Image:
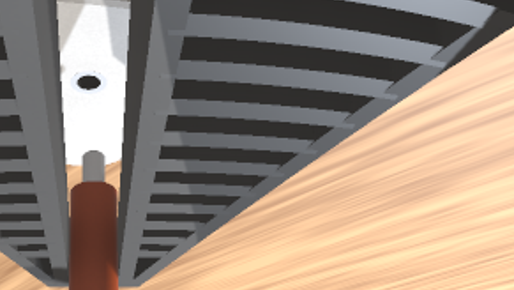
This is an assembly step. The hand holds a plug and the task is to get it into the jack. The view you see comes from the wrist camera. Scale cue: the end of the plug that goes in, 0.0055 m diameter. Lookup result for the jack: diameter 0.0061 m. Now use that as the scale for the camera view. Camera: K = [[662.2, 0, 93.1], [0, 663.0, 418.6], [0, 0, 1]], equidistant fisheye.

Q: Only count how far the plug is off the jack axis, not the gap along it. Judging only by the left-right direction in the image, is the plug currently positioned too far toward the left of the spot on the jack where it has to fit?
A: No
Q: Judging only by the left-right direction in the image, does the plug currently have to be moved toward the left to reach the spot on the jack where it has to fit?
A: Yes
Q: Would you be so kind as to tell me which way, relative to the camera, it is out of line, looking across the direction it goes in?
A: Away from the camera
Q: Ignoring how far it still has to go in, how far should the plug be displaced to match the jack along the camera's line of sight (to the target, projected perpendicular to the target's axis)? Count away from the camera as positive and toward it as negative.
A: -4 mm
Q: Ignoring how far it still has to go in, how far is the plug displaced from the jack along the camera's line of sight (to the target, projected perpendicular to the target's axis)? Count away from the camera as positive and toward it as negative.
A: +4 mm
